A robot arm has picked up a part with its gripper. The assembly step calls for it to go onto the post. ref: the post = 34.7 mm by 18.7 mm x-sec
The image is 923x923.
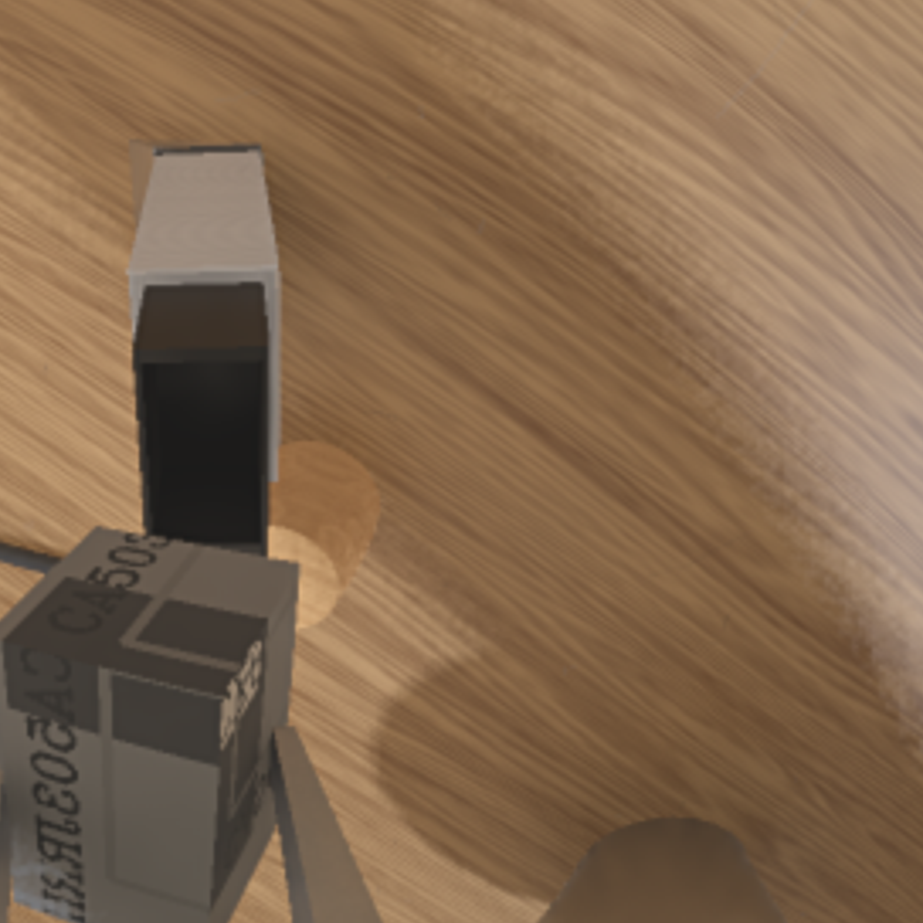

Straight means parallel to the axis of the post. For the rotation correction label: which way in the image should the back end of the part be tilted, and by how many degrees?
Right, 19°

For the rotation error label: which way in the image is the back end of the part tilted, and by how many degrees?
Left, 19°

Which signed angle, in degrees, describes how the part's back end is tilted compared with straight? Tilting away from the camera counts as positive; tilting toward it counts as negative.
-6°

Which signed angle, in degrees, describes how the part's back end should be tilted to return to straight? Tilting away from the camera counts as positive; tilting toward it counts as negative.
+6°

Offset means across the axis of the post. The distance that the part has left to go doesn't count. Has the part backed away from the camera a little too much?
Yes

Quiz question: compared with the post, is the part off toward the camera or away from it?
Away from it

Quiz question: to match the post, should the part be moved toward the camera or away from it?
Toward it

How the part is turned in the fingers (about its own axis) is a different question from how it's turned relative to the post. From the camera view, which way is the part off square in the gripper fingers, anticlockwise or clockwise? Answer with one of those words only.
clockwise

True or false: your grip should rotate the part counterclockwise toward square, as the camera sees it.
True
